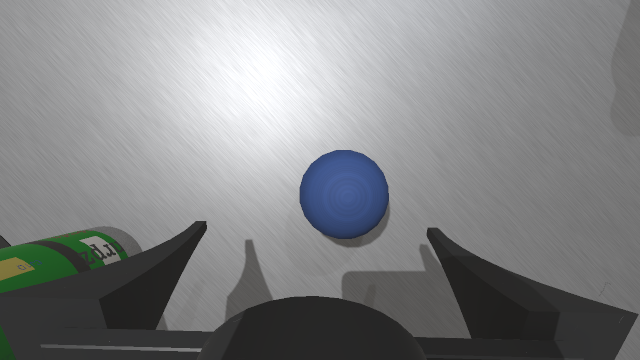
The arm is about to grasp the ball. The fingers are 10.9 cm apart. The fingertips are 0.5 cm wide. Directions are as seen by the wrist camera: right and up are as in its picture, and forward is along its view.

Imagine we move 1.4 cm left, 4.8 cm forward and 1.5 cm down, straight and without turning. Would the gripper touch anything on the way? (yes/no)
no

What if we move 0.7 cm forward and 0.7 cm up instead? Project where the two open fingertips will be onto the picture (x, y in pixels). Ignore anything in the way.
(212, 209) and (421, 215)

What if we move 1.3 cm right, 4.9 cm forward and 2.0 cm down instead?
(255, 244) and (420, 248)
